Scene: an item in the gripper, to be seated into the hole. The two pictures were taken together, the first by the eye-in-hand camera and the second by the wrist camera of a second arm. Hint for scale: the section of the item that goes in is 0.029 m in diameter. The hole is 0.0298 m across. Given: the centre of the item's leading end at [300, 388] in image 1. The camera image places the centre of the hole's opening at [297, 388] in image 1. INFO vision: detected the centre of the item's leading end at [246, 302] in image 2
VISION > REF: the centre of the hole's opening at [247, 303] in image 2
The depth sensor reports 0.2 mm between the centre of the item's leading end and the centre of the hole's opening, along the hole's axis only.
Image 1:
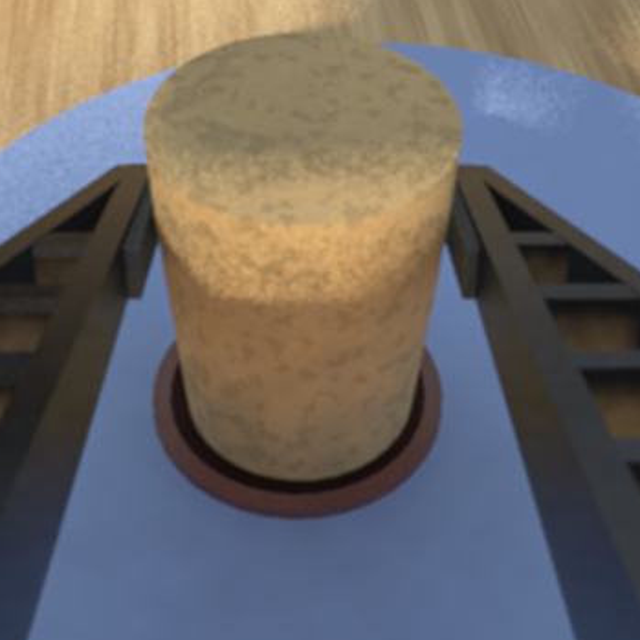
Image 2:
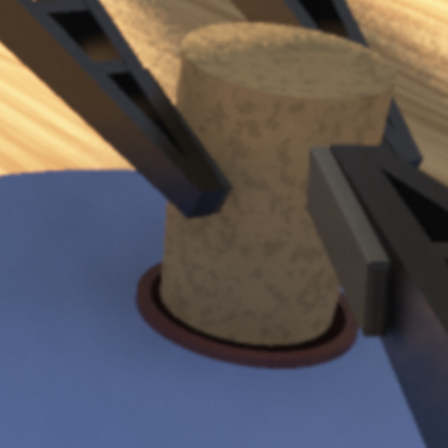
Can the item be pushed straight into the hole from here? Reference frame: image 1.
Yes. It's lined up and straight, so guide it straight in.
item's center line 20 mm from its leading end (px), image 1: [301, 263]
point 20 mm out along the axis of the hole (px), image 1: [298, 264]
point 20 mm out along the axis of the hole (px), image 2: [269, 182]
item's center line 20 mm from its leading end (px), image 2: [267, 181]
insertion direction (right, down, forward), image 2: [-0.11, 0.91, 0.40]
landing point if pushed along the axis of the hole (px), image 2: [246, 303]
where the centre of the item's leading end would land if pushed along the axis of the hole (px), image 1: [300, 389]
